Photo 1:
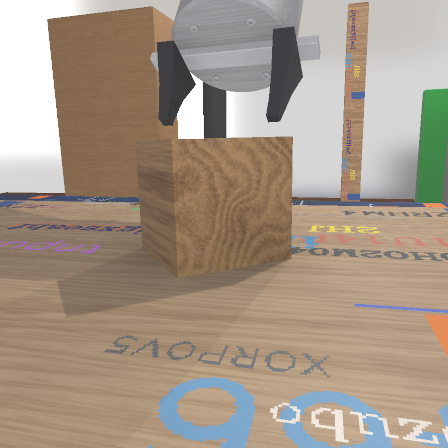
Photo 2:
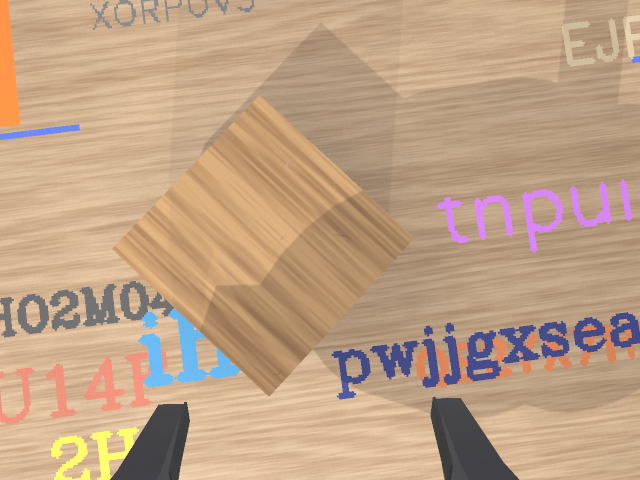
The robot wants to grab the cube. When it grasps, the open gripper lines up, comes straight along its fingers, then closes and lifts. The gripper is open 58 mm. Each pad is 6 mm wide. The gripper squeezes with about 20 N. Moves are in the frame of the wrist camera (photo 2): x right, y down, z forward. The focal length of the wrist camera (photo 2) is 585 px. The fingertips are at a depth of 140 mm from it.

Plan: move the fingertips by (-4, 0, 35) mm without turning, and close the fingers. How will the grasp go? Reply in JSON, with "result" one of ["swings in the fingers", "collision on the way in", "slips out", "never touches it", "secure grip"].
{"result": "slips out"}

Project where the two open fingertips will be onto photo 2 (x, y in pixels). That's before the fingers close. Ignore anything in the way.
(201, 378) and (395, 374)

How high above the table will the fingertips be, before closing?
30 mm
